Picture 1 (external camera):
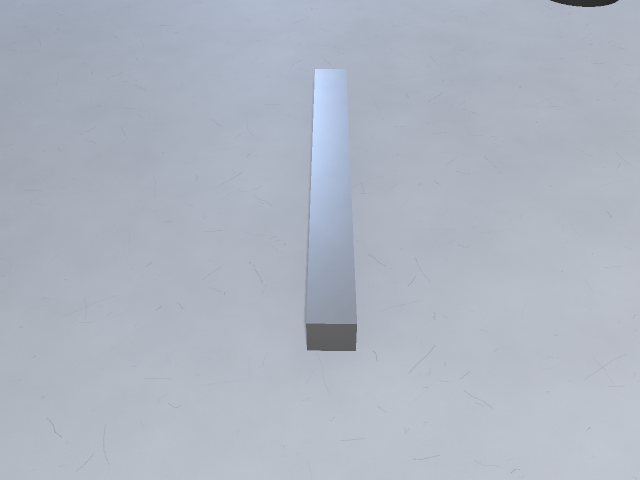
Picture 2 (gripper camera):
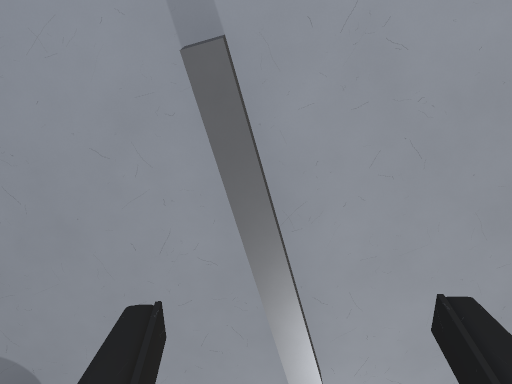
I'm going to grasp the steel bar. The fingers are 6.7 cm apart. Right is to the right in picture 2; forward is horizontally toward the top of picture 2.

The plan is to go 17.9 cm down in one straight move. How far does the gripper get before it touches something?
About 17.2 cm
